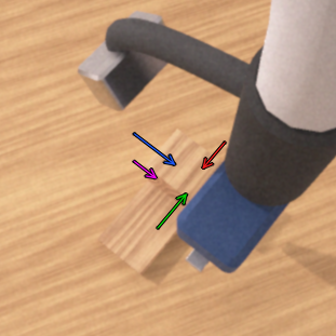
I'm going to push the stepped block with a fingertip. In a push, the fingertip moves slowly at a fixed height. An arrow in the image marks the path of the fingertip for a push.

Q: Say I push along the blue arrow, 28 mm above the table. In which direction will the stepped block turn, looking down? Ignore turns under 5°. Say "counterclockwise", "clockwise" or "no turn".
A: clockwise

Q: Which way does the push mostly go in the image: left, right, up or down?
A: right
